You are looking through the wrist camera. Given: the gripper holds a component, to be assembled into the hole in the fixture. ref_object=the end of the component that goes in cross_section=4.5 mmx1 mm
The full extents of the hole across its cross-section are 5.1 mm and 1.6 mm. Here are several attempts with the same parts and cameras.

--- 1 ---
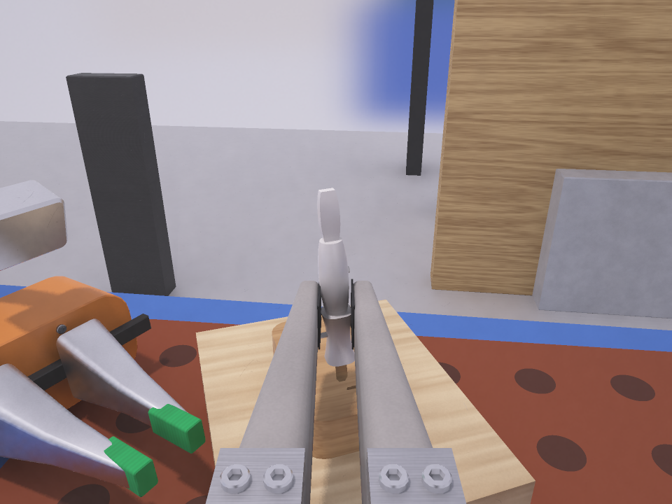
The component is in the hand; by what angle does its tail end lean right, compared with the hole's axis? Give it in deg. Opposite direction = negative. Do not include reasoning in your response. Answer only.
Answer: -4
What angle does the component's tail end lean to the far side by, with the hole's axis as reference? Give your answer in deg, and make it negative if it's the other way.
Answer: 2
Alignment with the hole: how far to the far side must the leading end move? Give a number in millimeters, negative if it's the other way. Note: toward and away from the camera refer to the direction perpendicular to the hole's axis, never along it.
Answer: -0.1
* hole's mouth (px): (352, 387)
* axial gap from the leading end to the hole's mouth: 2.9 mm

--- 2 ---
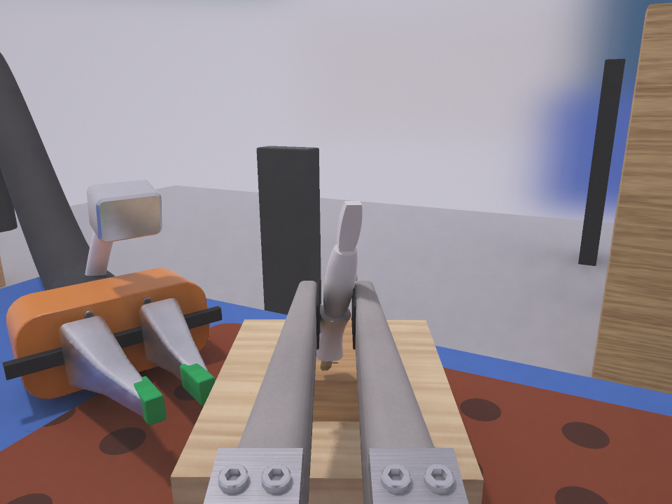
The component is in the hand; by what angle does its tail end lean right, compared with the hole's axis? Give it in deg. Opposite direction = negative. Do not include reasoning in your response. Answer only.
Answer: 7
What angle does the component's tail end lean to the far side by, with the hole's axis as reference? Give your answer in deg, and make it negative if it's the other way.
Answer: -19
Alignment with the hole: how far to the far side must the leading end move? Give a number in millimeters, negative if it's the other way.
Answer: 10.2
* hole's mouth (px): (332, 362)
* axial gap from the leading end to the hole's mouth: 2.3 mm

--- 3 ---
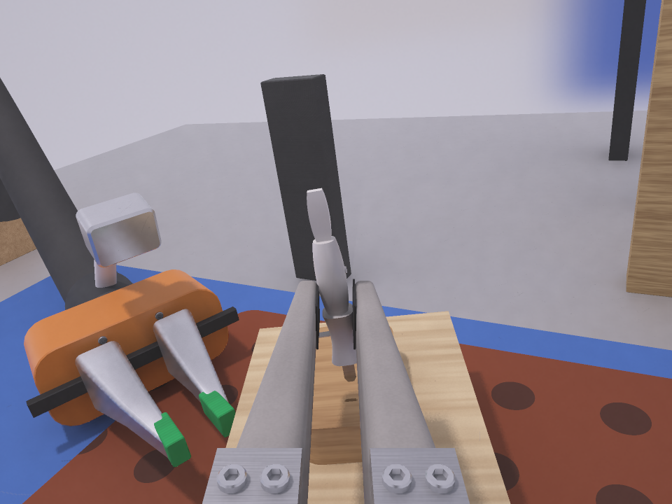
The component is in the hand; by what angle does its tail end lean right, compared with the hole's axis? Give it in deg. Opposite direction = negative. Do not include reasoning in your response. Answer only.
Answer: -2
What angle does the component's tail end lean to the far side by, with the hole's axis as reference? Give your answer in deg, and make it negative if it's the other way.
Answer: 3
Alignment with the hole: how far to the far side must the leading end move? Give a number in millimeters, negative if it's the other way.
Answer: 1.7
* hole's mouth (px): (351, 399)
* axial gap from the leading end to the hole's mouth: 10.6 mm

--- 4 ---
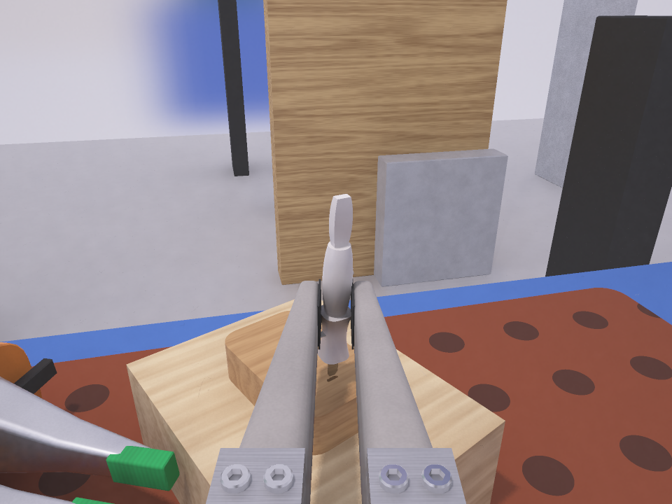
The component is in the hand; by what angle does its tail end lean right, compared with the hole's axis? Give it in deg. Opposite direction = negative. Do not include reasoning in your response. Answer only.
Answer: 3
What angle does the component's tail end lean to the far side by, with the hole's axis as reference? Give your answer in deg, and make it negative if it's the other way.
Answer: -5
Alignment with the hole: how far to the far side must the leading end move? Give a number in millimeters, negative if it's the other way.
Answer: -0.1
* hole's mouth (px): (332, 378)
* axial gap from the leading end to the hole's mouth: 1.6 mm

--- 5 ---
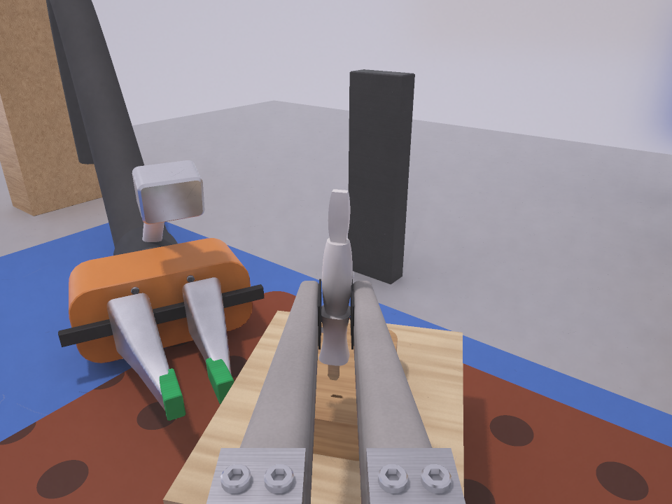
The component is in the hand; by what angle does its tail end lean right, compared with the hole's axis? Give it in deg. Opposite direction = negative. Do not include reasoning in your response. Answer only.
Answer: 2
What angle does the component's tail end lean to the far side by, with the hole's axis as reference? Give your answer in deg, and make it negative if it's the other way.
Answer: 0
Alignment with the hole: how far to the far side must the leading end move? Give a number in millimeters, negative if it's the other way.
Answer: 5.4
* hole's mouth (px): (337, 396)
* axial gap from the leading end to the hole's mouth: 12.8 mm

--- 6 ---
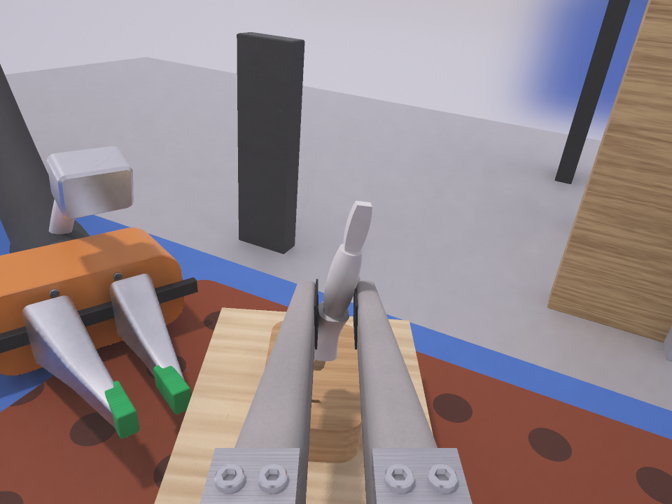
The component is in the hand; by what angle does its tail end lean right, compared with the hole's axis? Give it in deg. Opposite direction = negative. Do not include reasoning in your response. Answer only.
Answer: 8
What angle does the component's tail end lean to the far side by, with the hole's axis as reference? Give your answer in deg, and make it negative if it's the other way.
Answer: -5
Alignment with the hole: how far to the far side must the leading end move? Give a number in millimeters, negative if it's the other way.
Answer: -2.6
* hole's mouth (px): (314, 401)
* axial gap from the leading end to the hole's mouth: 14.1 mm

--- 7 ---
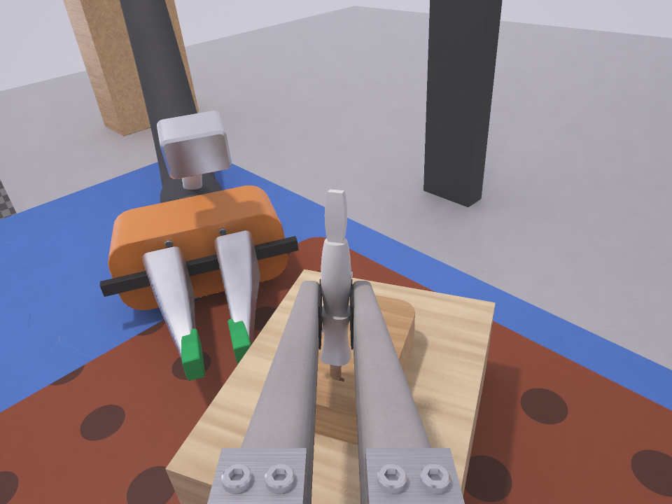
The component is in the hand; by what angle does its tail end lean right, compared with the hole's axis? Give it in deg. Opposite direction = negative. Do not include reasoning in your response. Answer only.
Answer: 4
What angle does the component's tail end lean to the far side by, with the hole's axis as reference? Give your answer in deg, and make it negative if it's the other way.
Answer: 9
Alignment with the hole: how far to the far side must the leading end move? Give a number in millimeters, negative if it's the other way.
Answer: 2.8
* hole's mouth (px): (338, 378)
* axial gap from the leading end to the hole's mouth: 2.8 mm

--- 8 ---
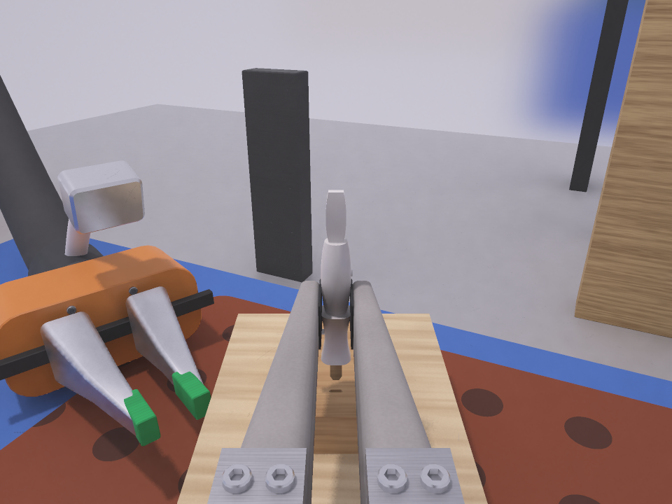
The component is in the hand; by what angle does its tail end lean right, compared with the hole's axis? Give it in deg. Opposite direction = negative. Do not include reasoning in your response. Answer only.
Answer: 0
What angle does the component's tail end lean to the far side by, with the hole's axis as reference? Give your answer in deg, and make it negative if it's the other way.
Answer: 0
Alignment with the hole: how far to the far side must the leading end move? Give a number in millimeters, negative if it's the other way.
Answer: 0.0
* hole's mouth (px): (336, 390)
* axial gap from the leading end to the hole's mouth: 5.4 mm
